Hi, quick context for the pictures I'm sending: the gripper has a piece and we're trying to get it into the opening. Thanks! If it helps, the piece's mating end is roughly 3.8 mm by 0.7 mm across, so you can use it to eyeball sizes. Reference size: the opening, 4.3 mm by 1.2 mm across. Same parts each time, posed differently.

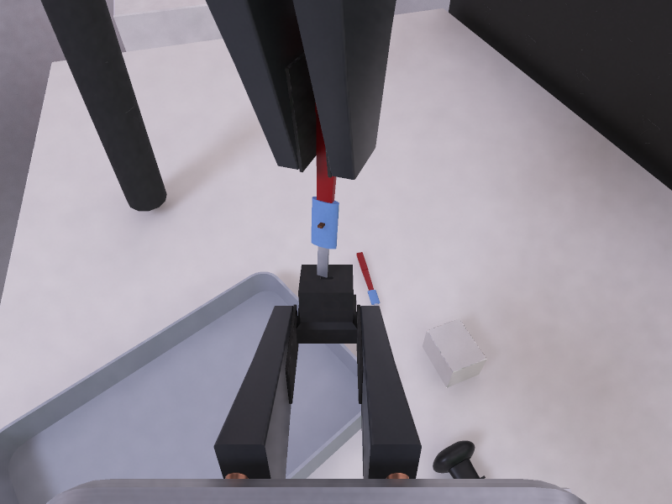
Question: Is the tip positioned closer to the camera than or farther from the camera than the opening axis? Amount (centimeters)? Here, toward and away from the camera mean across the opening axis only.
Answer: 0.02 cm farther
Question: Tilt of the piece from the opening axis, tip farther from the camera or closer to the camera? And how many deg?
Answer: 2 degrees closer

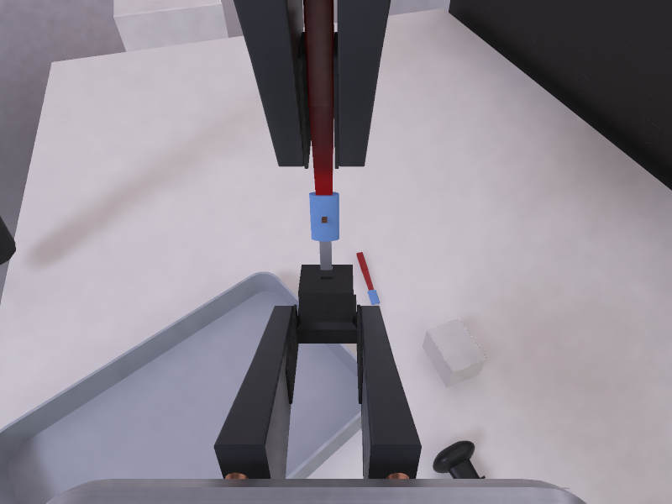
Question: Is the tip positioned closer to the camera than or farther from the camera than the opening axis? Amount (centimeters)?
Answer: 0.00 cm
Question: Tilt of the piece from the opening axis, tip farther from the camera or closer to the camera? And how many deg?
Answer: 0 degrees

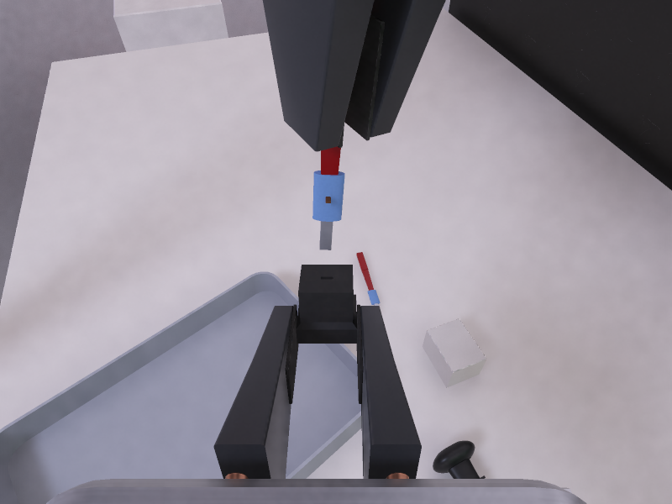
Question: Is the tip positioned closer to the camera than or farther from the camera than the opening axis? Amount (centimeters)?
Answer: 0.14 cm farther
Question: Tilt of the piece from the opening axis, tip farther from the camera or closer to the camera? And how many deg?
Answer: 4 degrees farther

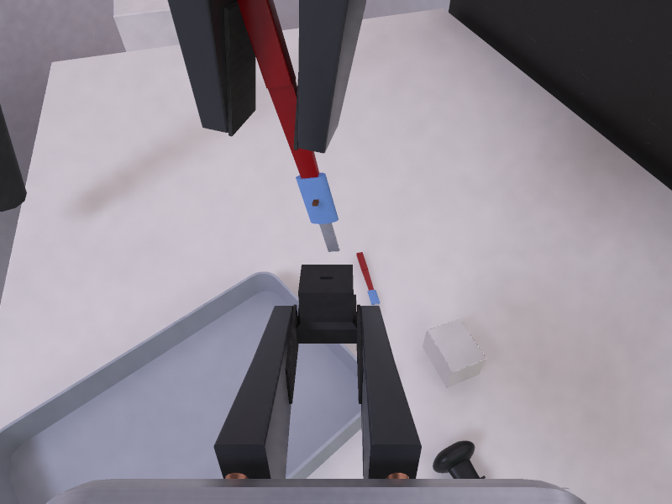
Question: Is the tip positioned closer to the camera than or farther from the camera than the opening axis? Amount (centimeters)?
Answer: 0.10 cm closer
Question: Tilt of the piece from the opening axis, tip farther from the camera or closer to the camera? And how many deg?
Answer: 4 degrees farther

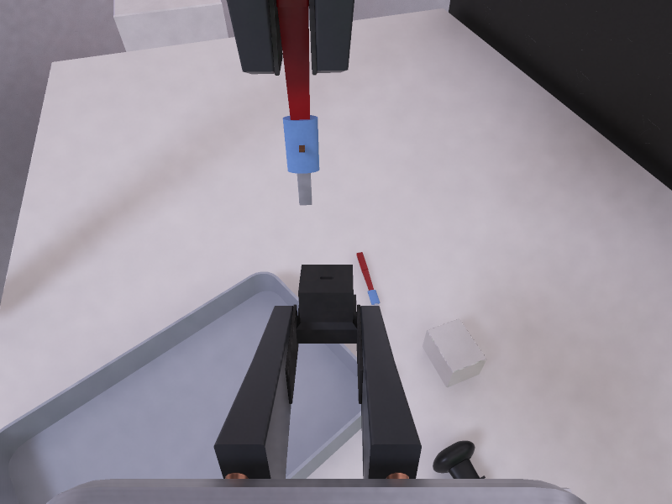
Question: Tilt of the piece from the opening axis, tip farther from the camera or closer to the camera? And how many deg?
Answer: 10 degrees farther

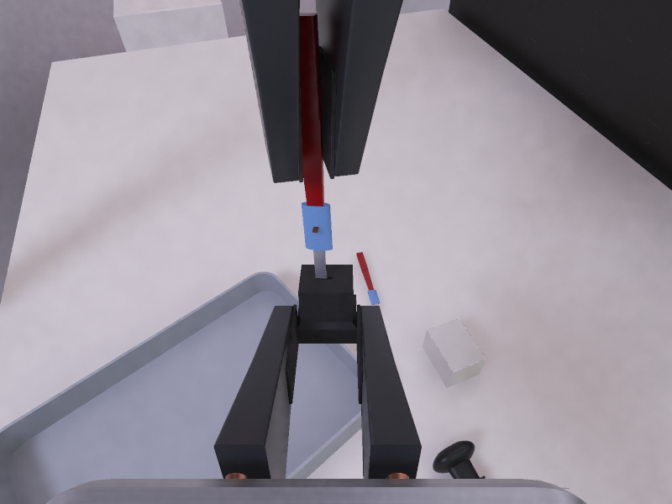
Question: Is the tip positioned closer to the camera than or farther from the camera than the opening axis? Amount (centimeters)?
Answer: 0.02 cm closer
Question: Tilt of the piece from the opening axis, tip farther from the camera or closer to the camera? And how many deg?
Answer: 0 degrees

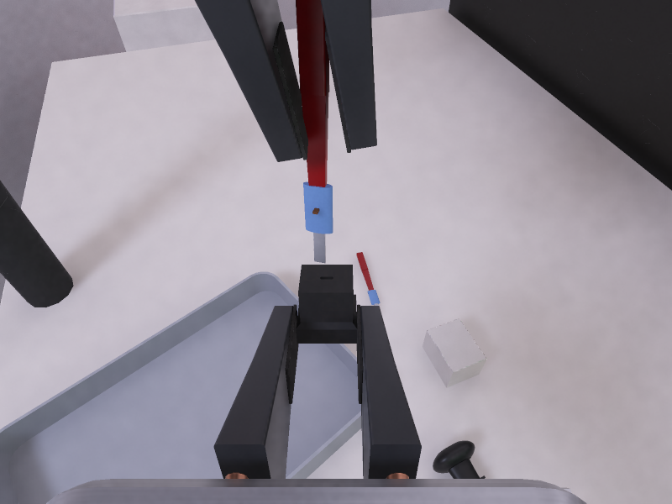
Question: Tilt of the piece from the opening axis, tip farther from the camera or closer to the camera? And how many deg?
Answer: 1 degree farther
